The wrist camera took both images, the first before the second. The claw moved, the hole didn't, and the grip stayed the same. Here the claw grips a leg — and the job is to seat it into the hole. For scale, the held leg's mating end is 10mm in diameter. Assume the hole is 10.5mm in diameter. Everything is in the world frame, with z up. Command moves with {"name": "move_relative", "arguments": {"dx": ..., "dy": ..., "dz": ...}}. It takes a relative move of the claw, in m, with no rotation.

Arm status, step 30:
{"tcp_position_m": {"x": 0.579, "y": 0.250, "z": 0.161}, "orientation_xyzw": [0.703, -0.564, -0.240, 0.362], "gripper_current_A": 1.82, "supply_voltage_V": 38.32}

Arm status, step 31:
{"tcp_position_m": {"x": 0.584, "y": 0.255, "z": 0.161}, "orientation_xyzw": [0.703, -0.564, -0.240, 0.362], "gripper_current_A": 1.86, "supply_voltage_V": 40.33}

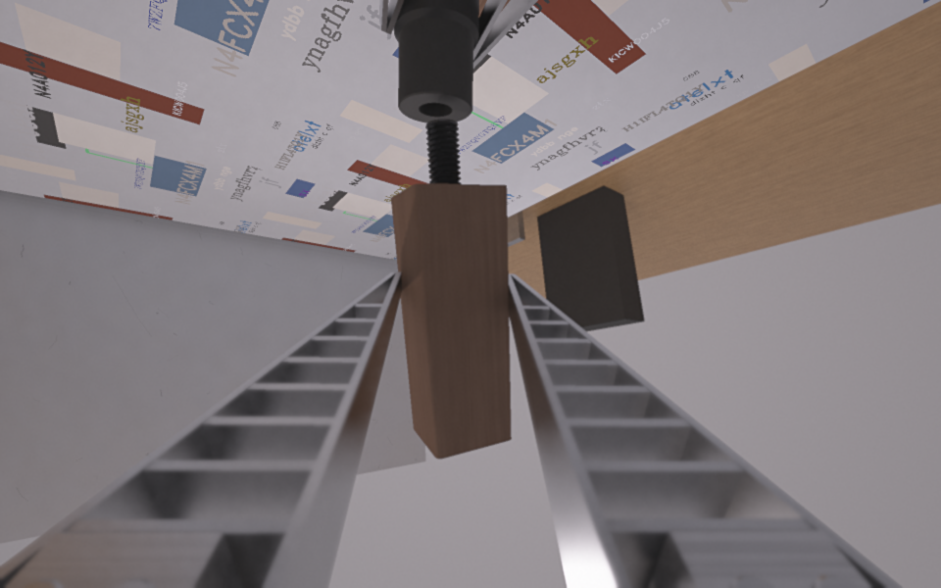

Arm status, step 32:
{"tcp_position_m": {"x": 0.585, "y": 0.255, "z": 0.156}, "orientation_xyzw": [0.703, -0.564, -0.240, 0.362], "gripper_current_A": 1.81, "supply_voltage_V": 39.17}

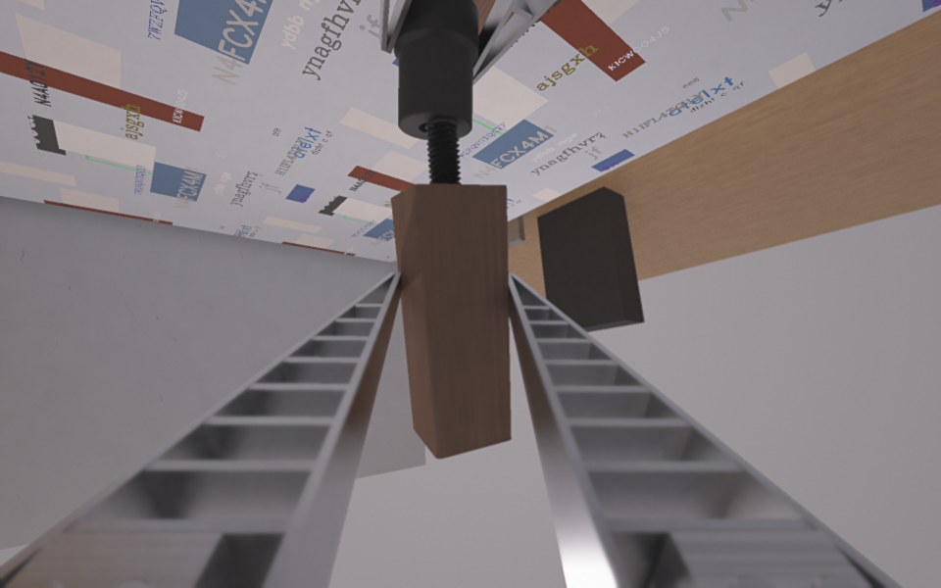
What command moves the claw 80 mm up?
{"name": "move_relative", "arguments": {"dx": 0.000, "dy": 0.000, "dz": 0.080}}

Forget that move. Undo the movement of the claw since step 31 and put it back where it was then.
{"name": "move_relative", "arguments": {"dx": -0.001, "dy": 0.000, "dz": 0.005}}
